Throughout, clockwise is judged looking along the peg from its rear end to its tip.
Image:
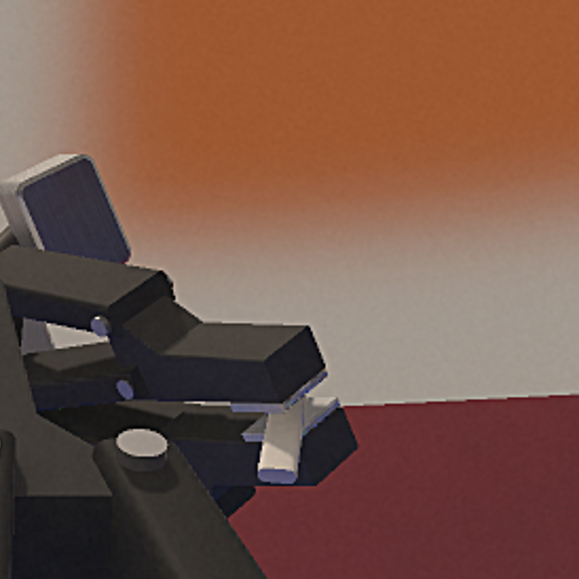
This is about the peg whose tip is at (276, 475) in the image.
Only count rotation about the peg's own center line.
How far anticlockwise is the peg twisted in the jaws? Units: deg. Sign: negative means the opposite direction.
22
